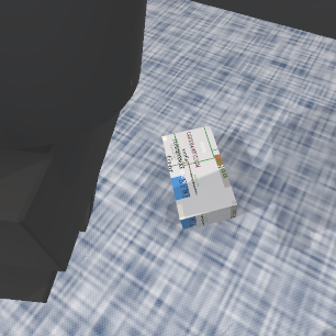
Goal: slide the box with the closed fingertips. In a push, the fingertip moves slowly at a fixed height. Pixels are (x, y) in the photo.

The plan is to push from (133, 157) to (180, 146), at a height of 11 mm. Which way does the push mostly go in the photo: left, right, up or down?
right

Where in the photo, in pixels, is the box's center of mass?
(197, 175)

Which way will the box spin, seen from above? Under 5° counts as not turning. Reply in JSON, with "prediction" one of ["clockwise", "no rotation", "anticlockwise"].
{"prediction": "clockwise"}
